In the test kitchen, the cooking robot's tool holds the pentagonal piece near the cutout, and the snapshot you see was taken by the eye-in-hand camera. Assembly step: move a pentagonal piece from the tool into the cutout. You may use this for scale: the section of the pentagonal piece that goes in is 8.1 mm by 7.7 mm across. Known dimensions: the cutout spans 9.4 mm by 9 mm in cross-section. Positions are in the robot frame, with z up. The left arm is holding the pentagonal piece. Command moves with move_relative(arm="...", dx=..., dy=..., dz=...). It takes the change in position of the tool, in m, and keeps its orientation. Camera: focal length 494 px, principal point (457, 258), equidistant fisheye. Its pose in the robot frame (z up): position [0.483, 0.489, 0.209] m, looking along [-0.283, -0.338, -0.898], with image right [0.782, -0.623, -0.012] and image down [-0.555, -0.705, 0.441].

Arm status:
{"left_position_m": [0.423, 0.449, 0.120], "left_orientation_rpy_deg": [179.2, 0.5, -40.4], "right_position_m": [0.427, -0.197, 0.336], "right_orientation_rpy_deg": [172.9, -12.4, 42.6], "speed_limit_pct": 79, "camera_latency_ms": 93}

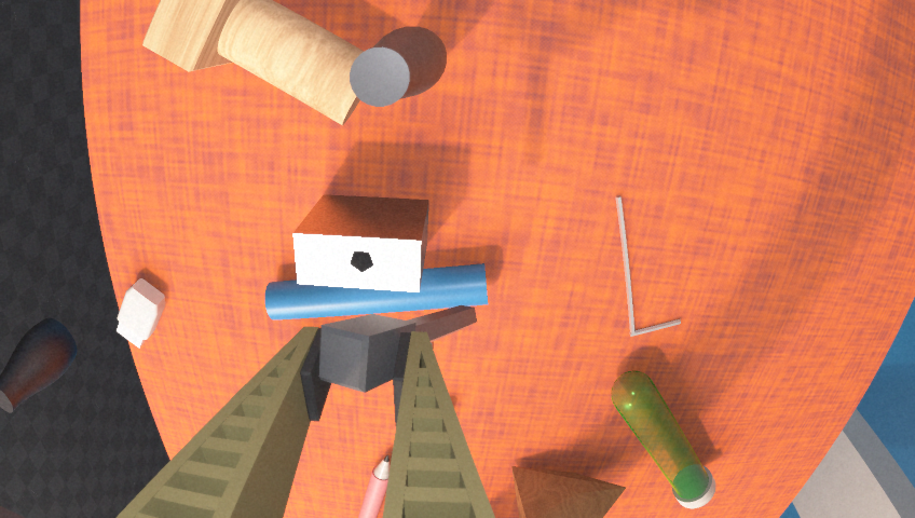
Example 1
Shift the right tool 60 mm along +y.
move_relative(arm="right", dx=0.000, dy=0.060, dz=0.000)
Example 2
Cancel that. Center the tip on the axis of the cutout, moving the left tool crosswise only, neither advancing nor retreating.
move_relative(arm="left", dx=-0.025, dy=0.032, dz=0.000)
